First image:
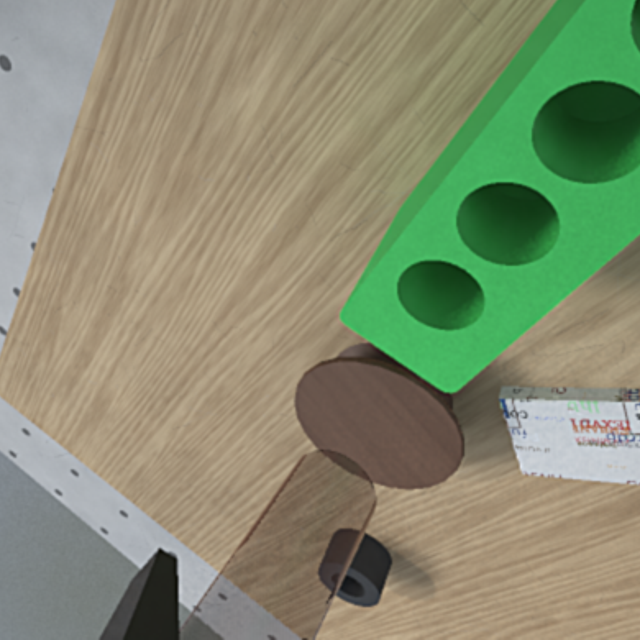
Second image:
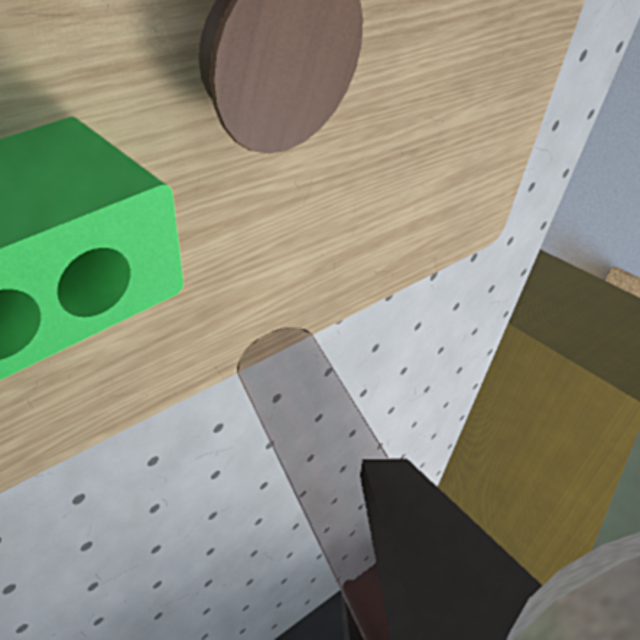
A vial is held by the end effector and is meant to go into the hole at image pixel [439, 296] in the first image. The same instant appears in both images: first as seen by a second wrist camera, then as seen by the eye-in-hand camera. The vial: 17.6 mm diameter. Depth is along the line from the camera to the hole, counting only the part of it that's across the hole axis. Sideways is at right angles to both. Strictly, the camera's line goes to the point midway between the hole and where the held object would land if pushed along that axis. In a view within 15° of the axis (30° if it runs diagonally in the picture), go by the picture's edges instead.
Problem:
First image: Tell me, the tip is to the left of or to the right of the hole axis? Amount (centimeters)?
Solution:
0.44 cm left
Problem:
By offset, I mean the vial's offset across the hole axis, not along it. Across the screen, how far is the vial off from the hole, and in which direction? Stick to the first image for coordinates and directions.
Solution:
4.4 mm to the left
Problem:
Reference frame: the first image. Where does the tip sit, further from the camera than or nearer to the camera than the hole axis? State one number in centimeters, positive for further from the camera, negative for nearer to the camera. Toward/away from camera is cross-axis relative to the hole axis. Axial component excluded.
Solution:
1.87
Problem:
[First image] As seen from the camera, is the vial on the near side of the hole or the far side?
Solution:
far
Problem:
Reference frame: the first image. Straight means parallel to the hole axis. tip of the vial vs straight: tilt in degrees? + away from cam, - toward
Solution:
+16°
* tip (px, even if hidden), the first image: (335, 486)
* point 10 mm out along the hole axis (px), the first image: (428, 322)
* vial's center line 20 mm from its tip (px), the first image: (297, 551)
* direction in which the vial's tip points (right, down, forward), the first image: [0.47, -0.27, 0.84]
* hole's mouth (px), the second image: (95, 283)
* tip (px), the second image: (274, 353)
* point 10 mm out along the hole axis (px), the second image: (113, 304)
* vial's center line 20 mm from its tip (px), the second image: (318, 434)
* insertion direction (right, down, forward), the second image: [-0.55, -0.50, 0.66]
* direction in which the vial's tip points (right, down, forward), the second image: [-0.33, -0.69, 0.64]
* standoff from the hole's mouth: 4.61 cm
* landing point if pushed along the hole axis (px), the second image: (161, 251)
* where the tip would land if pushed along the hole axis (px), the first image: (399, 342)
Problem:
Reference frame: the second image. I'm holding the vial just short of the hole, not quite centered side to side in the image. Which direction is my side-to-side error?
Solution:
Rightward.
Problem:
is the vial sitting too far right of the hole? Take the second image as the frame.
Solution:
yes
